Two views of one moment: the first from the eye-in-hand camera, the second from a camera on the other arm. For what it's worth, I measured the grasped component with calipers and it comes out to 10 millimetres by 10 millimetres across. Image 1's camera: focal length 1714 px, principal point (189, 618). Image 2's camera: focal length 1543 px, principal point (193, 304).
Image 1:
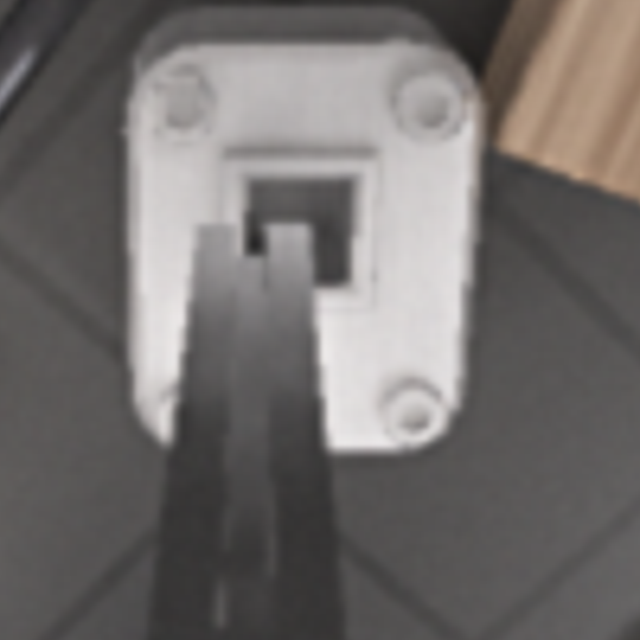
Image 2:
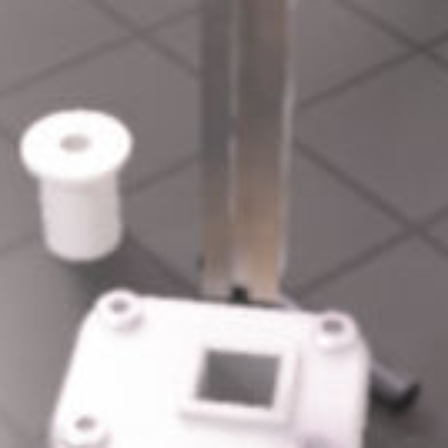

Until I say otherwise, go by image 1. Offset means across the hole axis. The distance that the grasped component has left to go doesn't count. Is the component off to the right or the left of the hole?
It's off to the left.

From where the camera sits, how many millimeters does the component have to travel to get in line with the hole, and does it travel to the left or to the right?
5 mm, to the right

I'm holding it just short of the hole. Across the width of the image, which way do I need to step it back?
To the right.

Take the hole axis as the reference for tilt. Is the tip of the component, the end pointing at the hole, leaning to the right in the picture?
Yes

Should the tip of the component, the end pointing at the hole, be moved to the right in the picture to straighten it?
No
